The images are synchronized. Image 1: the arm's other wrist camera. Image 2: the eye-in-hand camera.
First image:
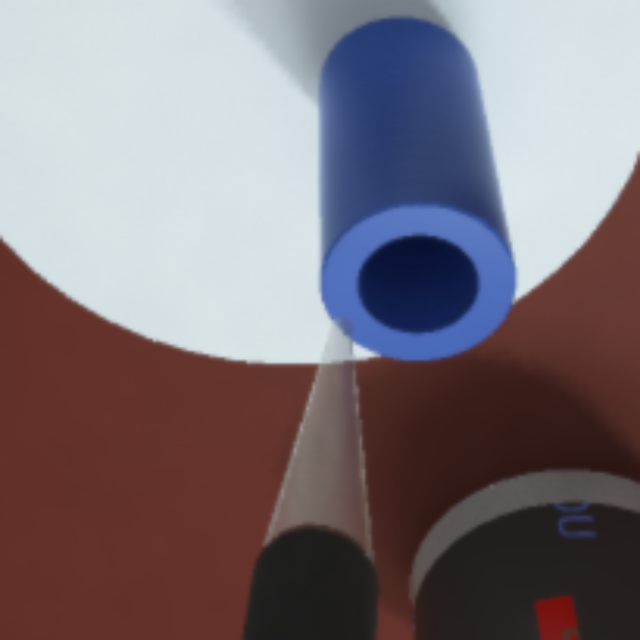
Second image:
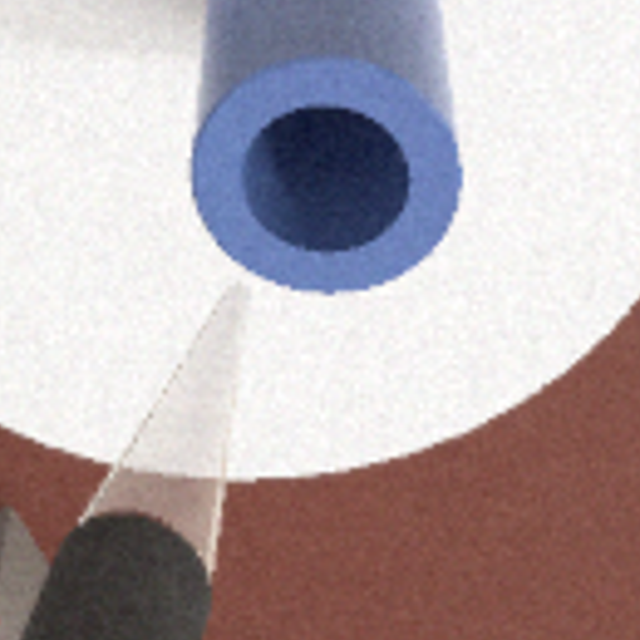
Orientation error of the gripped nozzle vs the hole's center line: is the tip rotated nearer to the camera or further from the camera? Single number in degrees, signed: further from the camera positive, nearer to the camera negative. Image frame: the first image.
9

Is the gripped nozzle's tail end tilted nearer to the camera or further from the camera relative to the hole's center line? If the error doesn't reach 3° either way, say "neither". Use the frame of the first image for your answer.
Nearer

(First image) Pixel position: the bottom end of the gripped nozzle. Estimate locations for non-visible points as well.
(341, 325)

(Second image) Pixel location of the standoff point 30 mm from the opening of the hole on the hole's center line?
(327, 382)

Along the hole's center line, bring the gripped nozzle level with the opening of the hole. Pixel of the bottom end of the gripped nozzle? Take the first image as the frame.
(340, 274)

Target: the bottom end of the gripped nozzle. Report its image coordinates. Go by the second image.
(238, 292)

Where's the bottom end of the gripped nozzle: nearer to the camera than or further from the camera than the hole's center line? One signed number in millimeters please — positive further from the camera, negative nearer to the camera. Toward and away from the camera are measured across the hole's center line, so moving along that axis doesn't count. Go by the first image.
-2.2

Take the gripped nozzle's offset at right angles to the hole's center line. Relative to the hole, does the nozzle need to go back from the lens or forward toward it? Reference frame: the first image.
Back from the lens, 2.2 mm.

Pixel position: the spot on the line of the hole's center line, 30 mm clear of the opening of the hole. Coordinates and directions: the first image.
(437, 485)

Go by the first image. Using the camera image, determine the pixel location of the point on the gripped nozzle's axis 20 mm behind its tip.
(329, 440)

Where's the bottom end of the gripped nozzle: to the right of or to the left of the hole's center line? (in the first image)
Left

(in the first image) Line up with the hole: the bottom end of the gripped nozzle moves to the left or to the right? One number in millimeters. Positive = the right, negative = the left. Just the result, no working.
9.6

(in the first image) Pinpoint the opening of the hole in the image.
(418, 284)

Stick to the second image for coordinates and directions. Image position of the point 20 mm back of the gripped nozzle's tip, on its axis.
(190, 425)

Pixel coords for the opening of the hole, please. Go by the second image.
(325, 179)

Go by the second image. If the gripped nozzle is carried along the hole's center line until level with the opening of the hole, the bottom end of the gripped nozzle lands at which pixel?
(241, 237)

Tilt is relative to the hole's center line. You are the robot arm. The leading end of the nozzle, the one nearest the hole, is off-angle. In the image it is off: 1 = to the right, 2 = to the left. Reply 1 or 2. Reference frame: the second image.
1
